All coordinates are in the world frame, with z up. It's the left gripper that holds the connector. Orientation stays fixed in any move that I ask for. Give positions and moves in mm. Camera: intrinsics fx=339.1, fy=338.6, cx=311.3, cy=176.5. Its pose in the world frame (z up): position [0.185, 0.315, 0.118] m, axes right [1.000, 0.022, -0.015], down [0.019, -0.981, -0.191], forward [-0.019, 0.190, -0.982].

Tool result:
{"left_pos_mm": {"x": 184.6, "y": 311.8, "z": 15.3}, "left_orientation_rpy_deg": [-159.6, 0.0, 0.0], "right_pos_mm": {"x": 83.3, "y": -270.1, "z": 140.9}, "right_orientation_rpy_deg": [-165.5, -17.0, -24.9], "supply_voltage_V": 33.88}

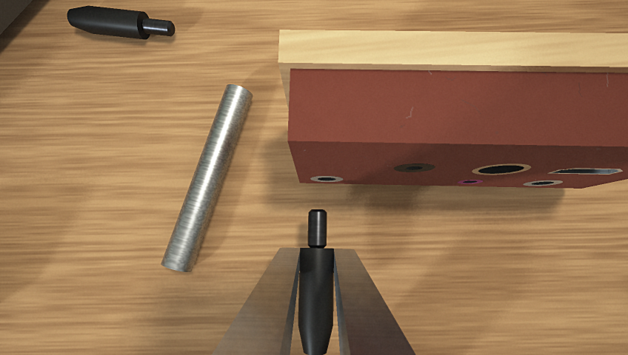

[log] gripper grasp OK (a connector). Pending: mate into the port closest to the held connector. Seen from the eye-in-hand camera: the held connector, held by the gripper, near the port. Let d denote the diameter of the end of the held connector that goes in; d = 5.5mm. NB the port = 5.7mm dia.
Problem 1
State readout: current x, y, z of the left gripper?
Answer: {"x": 184.6, "y": 311.8, "z": 15.3}
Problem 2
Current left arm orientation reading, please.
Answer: [-159.6, 0.0, 0.0]
